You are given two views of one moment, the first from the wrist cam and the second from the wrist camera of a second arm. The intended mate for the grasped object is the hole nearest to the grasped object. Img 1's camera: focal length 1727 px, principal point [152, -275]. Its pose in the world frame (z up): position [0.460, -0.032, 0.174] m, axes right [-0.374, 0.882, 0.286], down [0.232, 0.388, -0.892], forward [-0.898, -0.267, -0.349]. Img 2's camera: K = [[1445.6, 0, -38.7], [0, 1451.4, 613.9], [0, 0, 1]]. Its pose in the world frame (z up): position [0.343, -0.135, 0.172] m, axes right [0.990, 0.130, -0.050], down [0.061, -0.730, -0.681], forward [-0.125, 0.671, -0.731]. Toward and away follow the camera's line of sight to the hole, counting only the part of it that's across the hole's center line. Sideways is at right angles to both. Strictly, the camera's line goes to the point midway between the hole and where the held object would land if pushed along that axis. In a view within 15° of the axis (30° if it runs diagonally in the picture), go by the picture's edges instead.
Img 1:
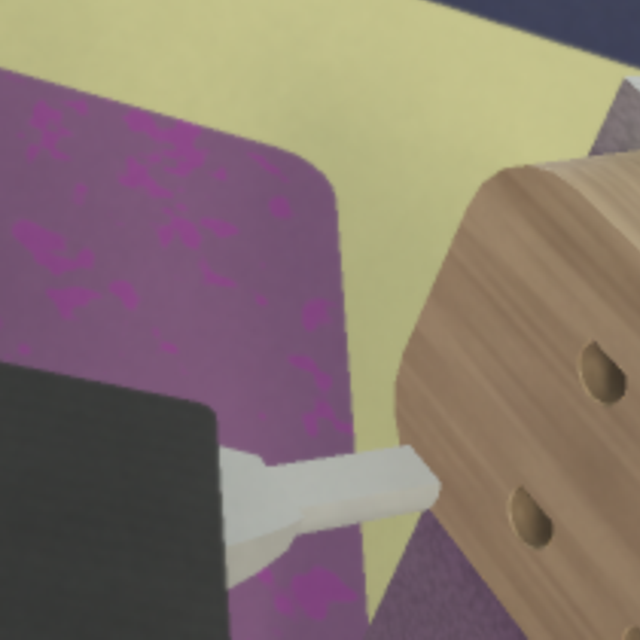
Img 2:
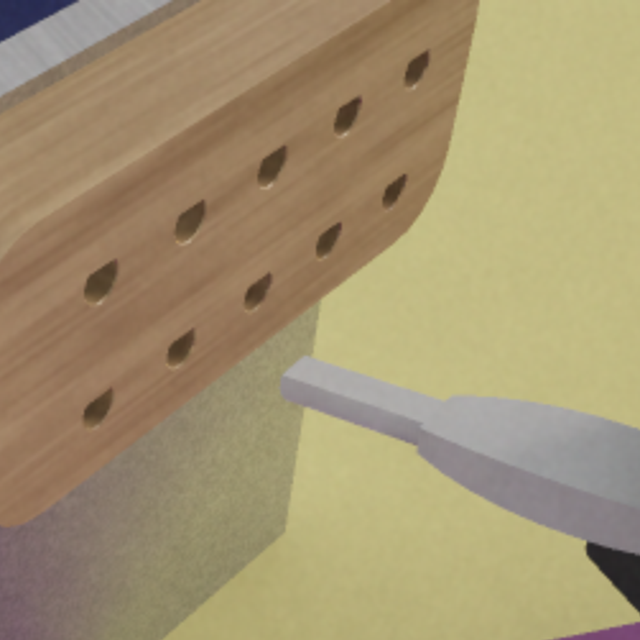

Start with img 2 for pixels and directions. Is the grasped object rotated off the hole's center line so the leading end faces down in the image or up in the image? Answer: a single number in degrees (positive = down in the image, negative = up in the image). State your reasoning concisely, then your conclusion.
Leading end at [292, 376]
30 mm back along its center line: [618, 486]
If it were straight, that would be at [602, 528]
The difference has a component of 44.6 px up in the image
At about 13.11 px/mm, that's 44.6 / 13.11 = 3.4 mm
Its tail end leans asin(3.4 / 30) = 7° that way, so its leading end points down in the image
So: 7
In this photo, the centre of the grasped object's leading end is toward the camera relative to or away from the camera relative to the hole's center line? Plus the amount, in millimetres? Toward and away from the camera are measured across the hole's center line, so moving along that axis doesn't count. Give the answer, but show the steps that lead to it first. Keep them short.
Img 2: leading end at [292, 376], hole at [101, 281]
Img 1: leading end at [418, 476], hole at [601, 372]
Let g be the gap along the axis, d the offset away from img 2's camera, and s the offset downward in img 2
s ≈ 0.1 mm
In img 2 it looks 19.3 mm out along the axis: 0.85 g + 0.53 d = 19.3
In img 1 it looks 3.9 mm across the axis (down is positive): 1.0 d - 0.08 s = 3.9
Solving: g = 20.3 mm, d = 3.9 mm
So: Away, 3.9 mm
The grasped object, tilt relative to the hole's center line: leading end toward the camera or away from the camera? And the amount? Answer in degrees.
Away, 4°
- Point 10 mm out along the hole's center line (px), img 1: [510, 393]
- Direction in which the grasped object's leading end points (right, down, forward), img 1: [0.77, 0.15, 0.62]
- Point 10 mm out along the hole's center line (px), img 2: [184, 321]
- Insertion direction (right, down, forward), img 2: [-0.71, -0.49, 0.50]
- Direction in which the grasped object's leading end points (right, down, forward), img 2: [-0.72, -0.38, 0.58]
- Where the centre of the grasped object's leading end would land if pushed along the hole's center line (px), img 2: [120, 291]
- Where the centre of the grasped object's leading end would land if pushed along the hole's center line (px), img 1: [613, 426]
